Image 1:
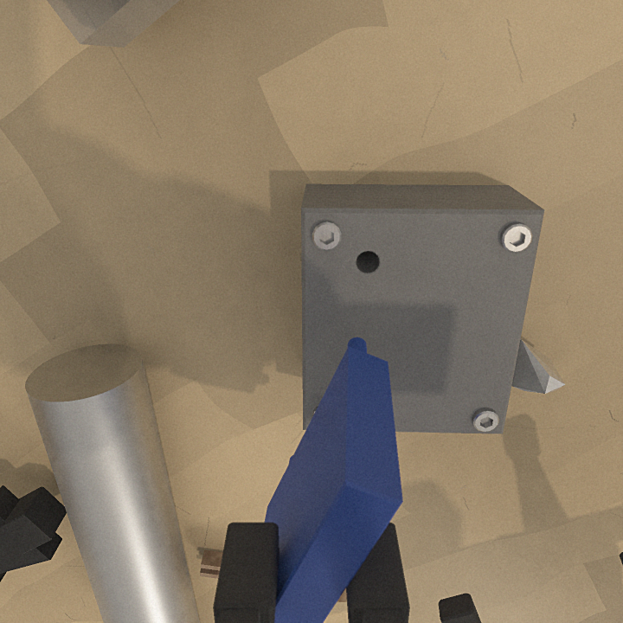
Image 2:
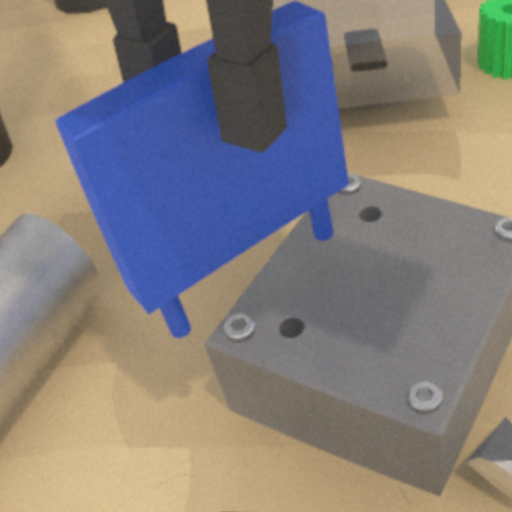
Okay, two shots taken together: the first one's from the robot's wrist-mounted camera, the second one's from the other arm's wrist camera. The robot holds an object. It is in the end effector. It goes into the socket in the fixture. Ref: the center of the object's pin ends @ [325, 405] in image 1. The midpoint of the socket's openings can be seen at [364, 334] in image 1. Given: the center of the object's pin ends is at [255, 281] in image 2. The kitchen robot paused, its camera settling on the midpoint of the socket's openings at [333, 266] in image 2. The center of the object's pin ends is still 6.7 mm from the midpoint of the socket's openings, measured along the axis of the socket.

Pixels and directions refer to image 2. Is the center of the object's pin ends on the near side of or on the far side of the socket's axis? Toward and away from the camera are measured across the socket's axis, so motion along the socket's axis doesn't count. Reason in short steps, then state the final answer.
Image 2: leading end at [255, 281], socket at [333, 266]
Image 1: leading end at [325, 405], socket at [364, 334]
Let g be the gap along the axis, d the offset away from image 2's camera, and s the offset to the right in image 2
s ≈ -16.2 mm
In image 2 it looks -0.9 mm out along the axis: 0.69 g + 0.72 d + 0.06 s = -0.9
In image 1 it looks 15.2 mm out along the axis: 0.46 g - 0.77 d - 0.44 s = 15.2
Solving: g = 6.8 mm, d = -6.4 mm
=> near side
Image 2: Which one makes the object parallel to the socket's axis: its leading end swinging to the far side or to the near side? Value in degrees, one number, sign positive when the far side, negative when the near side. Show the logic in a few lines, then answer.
Leading end at [255, 281]
30 mm back along its center line: [219, 159]
If it were straight, that would be at [225, 161]
The difference has a component of 2.7 px to the far side
At about 3.56 px/mm, that's 2.7 / 3.56 = 0.8 mm
Its back end leans asin(0.8 / 30) = 2° that way, so its leading end points to the near side
=> 2
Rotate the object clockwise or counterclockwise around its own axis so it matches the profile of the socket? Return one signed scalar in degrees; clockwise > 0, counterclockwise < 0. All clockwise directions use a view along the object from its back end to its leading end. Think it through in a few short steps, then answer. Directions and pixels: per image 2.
Across its leading end, its midline runs from [173, 337] to [331, 230]
Matched to the socket, that would run from [199, 355] to [304, 218]
So it's rolled about 22° clockwise
=> -22
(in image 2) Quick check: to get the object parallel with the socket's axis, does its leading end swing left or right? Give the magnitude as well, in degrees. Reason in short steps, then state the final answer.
Leading end at [255, 281]
30 mm back along its center line: [219, 159]
If it were straight, that would be at [225, 161]
The difference has a component of 5.8 px left
At about 5.86 px/mm, that's 5.8 / 5.86 = 1.0 mm
Its back end leans asin(1.0 / 30) = 2° that way, so its leading end points right
=> left, 2°
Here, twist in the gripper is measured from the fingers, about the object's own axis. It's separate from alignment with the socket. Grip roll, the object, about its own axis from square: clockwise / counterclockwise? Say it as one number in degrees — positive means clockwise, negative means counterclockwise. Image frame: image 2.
22
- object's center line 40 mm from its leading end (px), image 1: [313, 546]
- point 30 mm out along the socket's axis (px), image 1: [373, 411]
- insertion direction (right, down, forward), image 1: [0.03, -0.42, 0.91]
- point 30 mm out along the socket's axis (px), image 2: [318, 152]
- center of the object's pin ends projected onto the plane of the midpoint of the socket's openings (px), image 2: [261, 304]
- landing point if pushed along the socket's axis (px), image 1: [326, 389]
